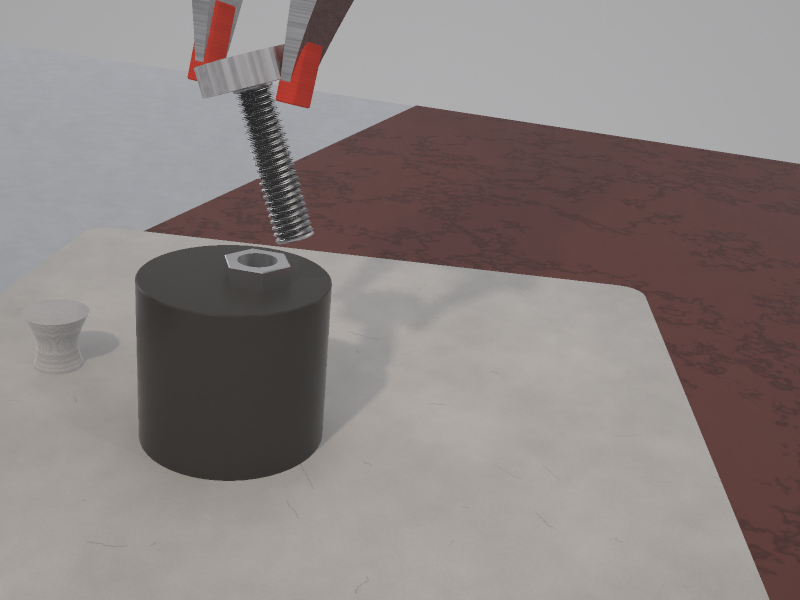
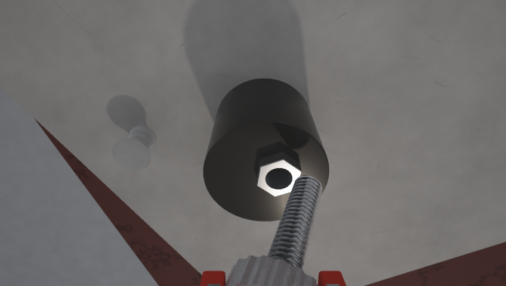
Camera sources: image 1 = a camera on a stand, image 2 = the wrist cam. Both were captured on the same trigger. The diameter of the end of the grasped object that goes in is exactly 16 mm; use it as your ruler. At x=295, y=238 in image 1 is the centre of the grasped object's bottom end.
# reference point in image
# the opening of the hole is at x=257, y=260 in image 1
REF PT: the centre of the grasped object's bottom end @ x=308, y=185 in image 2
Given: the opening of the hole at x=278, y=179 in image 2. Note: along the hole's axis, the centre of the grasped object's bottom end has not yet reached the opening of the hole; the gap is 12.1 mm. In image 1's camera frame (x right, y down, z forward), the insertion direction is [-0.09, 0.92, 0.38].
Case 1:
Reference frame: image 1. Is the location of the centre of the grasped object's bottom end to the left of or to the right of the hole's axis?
Right
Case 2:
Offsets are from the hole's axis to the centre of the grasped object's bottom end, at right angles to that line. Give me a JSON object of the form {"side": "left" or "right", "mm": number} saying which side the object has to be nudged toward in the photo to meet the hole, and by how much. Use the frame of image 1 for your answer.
{"side": "left", "mm": 14.6}
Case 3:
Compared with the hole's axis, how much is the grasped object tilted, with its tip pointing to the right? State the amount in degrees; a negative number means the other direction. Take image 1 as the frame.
18
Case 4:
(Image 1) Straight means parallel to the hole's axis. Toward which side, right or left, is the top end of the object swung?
left
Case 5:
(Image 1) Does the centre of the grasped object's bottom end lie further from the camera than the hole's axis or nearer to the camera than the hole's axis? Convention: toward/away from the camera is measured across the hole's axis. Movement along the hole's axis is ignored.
Nearer
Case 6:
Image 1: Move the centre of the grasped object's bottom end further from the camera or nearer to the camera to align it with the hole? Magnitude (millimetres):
Further, 6.4 mm
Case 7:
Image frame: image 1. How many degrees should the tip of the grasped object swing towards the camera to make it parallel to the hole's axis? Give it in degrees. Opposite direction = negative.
-10
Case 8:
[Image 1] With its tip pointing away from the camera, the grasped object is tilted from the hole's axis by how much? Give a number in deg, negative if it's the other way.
-10
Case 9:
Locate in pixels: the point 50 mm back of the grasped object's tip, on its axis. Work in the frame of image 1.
x=260, y=113
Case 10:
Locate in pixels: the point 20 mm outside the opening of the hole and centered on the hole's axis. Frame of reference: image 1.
x=258, y=212
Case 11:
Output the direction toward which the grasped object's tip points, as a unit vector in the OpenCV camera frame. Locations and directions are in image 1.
[0.24, 0.94, 0.25]
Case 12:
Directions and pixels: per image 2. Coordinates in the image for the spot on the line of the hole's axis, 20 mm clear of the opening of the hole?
x=281, y=202
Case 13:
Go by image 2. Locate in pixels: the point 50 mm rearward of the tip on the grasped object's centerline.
x=284, y=264
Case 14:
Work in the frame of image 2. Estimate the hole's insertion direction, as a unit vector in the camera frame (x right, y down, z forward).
[0.01, -0.52, 0.86]
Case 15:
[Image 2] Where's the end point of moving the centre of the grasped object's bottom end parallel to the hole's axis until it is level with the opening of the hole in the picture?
x=305, y=172
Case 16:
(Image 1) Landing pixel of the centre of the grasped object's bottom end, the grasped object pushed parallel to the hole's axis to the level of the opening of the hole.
x=294, y=267
